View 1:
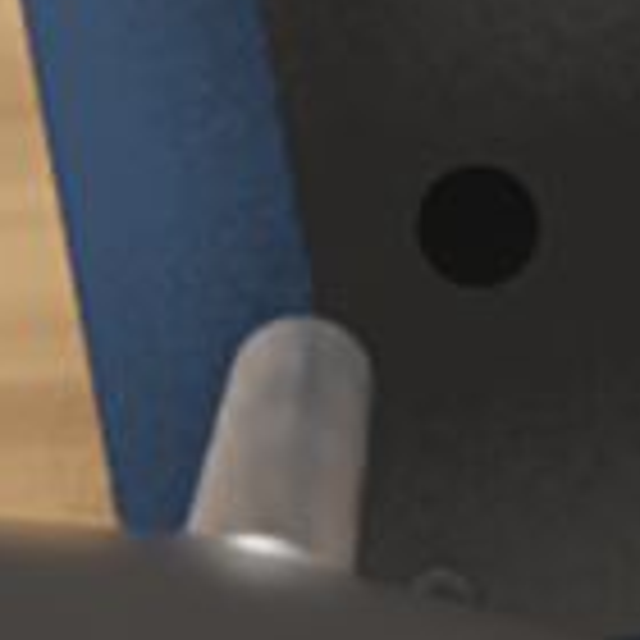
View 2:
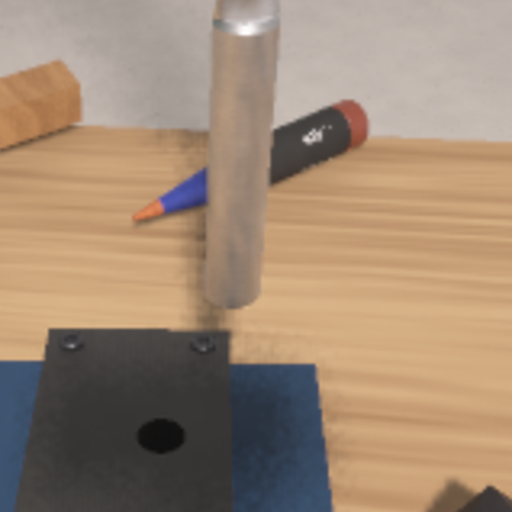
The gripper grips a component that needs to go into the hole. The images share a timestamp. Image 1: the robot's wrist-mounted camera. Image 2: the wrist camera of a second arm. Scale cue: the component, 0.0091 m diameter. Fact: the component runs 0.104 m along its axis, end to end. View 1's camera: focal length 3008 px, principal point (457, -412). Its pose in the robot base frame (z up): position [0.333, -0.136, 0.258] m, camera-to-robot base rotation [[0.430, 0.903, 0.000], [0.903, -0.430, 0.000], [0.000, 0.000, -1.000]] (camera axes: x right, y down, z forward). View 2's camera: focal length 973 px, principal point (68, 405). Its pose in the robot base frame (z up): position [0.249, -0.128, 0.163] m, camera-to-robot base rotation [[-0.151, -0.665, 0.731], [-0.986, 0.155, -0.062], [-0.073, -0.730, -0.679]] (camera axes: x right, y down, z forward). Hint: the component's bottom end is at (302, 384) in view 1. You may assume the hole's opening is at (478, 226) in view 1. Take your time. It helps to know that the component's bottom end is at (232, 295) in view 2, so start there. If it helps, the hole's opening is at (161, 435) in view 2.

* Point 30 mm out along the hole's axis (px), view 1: (481, 324)
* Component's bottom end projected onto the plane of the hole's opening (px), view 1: (324, 270)
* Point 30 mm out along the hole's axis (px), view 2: (159, 309)
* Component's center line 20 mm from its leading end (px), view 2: (237, 189)
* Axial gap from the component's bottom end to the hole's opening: 32 mm
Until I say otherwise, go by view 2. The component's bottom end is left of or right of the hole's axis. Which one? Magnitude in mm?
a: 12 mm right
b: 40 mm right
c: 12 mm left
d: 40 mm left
a
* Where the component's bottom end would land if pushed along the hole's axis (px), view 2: (224, 433)
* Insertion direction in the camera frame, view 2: [0.07, 0.73, 0.68]
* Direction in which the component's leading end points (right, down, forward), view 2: [0.07, 0.73, 0.68]
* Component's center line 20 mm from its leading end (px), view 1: (284, 476)
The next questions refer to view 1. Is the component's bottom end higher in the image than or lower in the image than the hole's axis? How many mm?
3 mm lower
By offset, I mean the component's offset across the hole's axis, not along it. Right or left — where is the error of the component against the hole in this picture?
Left
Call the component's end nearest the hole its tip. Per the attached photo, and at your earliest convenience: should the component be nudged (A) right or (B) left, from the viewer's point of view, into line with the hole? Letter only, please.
A
